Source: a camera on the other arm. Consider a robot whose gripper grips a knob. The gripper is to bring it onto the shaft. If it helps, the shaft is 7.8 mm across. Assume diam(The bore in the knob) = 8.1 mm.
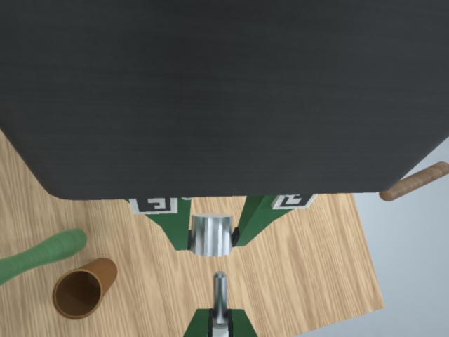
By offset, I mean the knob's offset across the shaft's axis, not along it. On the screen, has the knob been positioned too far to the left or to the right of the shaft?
It has been positioned too far to the left.
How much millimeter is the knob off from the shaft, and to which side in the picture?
5.0 mm to the left
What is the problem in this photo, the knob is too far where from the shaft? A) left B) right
A
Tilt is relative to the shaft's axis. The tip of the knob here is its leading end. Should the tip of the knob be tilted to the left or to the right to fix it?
The tip should be tilted to the right.
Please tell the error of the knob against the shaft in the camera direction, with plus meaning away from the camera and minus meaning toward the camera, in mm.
+14.0 mm
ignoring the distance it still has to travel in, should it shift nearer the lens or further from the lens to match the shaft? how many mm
nearer the lens, 14.0 mm
